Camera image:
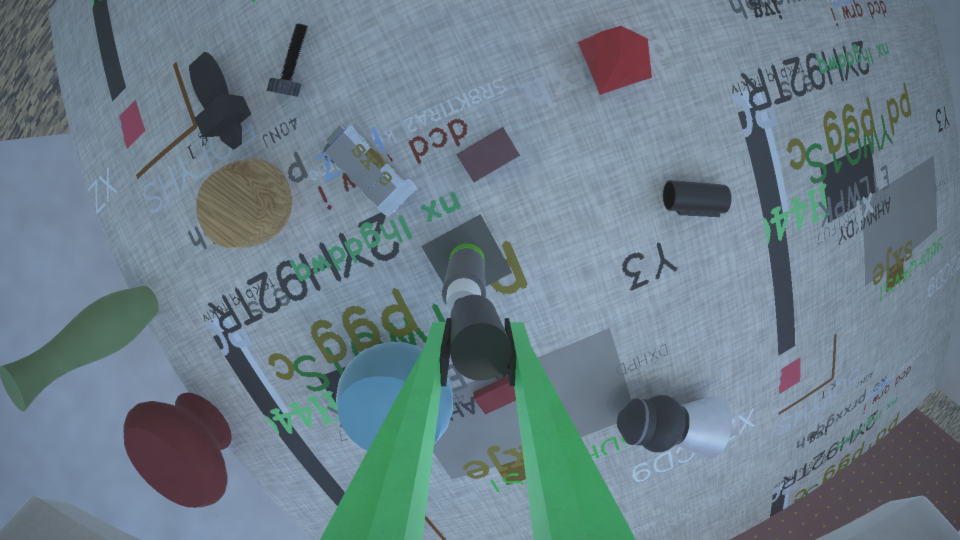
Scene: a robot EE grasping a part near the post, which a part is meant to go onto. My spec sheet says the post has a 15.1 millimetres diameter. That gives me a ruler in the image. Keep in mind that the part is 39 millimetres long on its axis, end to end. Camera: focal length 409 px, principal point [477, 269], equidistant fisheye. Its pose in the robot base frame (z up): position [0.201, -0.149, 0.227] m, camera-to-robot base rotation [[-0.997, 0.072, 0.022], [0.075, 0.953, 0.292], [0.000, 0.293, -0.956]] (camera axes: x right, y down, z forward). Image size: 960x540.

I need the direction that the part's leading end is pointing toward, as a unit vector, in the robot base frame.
[0.08, 0.14, -0.99]
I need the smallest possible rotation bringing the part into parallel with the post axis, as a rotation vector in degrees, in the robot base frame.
[-8, 4, 0]
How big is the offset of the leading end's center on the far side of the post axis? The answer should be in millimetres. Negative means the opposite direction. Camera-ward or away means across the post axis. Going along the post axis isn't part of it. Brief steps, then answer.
Leading end at [473, 317], post at [462, 315]
Gap along the axis ≈ 2.8 mm
Pushed straight on, it lands at [473, 314]
Its miss has a component of 1.4 px nearer to the camera
Scale that way ≈ 2.37 px/mm
Offset = 1.4 / 2.37 = 0.6 mm
Answer: -0.6
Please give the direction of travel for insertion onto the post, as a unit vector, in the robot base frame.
[0.00, 0.00, -1.00]
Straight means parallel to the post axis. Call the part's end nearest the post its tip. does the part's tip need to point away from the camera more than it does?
no
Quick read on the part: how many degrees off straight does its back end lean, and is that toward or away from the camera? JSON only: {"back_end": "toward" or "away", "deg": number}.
{"back_end": "toward", "deg": 9}
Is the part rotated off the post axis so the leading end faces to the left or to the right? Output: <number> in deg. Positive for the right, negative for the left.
-3
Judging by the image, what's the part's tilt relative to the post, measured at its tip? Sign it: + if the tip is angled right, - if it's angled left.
-3°
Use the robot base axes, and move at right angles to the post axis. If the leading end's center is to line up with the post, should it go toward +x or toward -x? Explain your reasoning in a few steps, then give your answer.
Move to the right ≈ -4.5 mm, along [-0.99, 0.14, 0.00]
Move further from the camera ≈ 0.6 mm, along [0.14, 0.99, 0.00]
x: -4.5 × -0.99 + 0.6 × 0.14 = 4.5 mm
Answer: +x
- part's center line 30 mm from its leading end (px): [479, 342]
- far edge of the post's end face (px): [461, 320]
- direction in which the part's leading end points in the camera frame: [-0.07, -0.15, 0.99]
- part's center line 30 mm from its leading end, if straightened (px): [472, 355]
